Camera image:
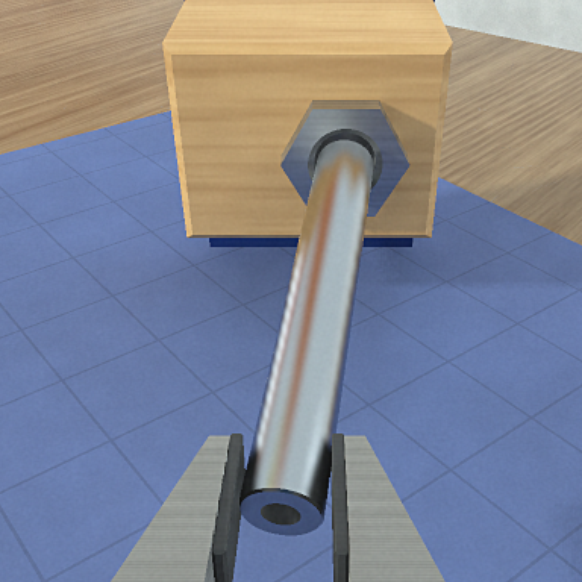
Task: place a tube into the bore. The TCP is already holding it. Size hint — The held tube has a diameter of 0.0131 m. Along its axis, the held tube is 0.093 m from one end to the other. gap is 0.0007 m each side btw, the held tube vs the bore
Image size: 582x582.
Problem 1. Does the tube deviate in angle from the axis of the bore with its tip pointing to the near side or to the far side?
Near side

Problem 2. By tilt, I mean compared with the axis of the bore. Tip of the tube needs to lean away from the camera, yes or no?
Yes

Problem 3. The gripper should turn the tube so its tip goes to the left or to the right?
So the tip goes to the left.

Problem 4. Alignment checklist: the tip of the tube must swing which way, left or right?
left

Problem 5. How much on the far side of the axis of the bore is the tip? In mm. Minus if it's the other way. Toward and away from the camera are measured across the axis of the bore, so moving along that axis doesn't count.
-0.6
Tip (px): (345, 165)
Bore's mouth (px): (345, 165)
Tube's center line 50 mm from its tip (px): (317, 315)
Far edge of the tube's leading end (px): (347, 189)
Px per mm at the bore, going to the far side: 4.1
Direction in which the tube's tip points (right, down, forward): [0.13, -0.75, 0.65]
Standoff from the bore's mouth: 1.5 mm
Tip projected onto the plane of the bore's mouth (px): (345, 163)
